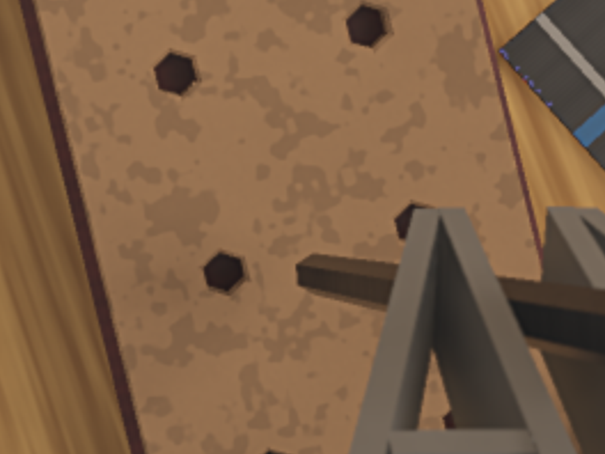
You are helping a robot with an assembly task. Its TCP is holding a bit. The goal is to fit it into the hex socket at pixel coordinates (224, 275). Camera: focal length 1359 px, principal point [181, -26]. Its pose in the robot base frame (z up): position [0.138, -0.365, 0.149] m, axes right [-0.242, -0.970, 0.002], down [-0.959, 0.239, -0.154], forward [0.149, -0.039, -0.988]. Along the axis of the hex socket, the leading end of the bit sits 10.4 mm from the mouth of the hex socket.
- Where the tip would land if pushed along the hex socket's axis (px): [300, 253]
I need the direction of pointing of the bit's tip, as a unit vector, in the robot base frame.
[0.02, 0.15, -0.99]
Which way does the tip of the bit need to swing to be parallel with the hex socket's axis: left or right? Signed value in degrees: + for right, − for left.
6
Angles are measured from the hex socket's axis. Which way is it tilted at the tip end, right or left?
left
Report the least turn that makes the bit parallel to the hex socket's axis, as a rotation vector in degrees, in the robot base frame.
[-8, -8, -1]
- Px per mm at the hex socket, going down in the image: 8.9
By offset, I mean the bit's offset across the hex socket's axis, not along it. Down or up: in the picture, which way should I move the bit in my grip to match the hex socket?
down
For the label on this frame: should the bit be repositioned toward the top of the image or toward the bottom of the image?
Bottom
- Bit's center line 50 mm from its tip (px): [488, 306]
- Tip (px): [313, 273]
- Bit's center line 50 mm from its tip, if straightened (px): [413, 434]
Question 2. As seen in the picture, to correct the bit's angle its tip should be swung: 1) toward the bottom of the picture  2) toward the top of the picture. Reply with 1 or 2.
2
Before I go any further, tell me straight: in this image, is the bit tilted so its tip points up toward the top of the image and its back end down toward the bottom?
No
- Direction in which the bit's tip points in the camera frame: [-0.15, 0.17, 0.97]
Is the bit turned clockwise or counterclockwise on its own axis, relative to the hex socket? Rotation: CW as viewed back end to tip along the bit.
Clockwise
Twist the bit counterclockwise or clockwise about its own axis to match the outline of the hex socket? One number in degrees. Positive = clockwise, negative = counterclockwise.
-13
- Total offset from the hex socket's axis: 8.9 mm
